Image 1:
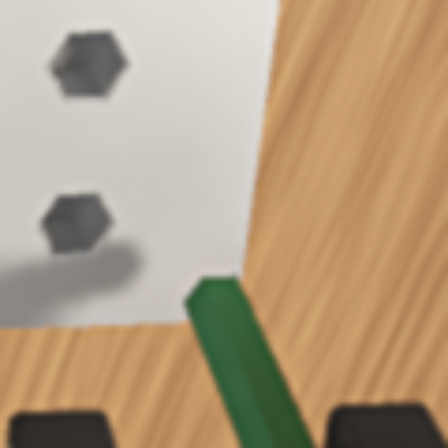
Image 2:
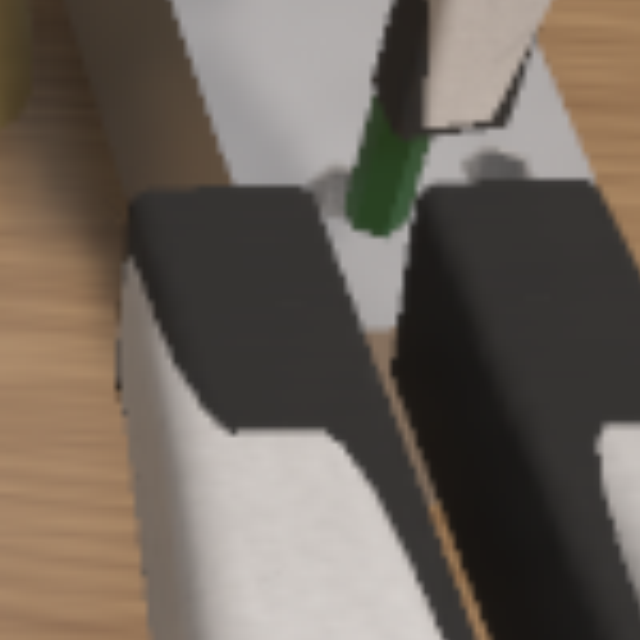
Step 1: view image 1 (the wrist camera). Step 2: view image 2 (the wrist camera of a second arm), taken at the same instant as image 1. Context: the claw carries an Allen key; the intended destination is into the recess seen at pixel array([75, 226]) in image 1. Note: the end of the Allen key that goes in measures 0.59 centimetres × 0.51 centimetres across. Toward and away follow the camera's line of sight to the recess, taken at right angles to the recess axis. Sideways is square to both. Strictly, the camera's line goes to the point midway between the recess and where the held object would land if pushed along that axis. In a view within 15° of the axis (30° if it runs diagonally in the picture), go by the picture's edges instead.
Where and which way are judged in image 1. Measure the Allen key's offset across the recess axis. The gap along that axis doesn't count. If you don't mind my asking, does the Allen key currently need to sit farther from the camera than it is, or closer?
closer
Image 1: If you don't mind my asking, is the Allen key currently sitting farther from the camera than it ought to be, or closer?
farther
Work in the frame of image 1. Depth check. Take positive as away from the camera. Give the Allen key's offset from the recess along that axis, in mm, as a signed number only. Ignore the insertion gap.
+6.7
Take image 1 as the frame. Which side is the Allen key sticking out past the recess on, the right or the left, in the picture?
right
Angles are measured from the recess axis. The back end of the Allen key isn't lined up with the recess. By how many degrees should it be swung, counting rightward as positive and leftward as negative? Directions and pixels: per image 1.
+2°
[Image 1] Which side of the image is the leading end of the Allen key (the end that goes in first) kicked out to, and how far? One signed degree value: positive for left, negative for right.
-2°
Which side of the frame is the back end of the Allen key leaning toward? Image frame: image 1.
Left
